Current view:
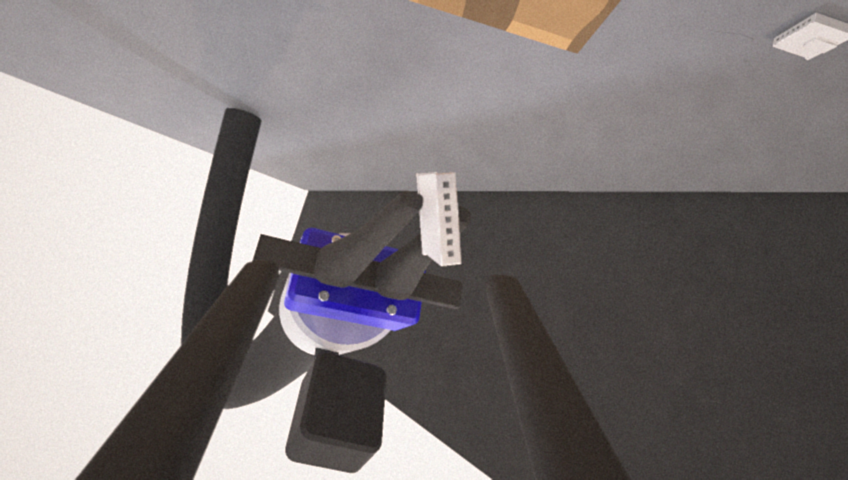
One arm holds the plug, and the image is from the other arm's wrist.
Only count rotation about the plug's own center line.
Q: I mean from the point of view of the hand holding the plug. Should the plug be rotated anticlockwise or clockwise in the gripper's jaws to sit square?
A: Anticlockwise
